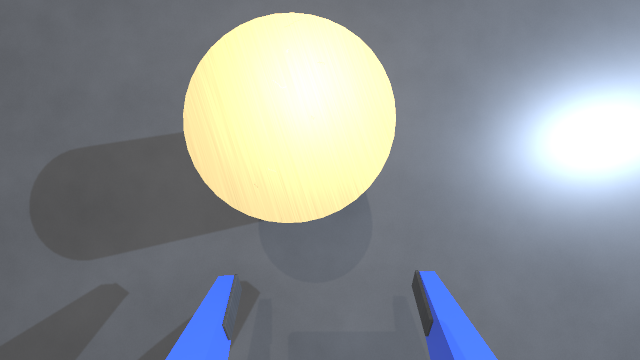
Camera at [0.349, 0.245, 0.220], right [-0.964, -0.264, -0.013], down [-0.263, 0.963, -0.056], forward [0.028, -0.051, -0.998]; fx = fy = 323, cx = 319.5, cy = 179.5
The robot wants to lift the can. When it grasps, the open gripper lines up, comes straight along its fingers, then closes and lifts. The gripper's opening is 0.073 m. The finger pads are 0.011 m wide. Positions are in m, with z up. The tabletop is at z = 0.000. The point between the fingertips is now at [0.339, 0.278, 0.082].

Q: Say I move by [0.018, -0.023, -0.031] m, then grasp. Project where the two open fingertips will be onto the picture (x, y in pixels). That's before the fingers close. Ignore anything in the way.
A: [235, 213] and [374, 210]

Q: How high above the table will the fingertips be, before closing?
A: 0.051 m

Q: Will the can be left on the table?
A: Yes
